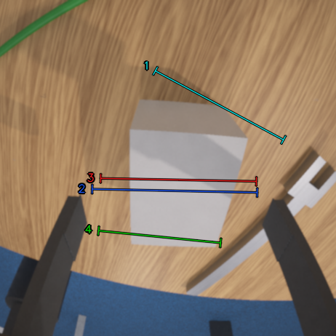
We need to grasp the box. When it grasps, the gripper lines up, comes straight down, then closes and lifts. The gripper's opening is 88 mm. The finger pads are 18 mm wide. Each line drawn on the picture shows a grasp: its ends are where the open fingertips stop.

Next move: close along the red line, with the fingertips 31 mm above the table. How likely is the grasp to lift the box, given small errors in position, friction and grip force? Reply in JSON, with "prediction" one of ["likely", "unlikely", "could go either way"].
{"prediction": "likely"}
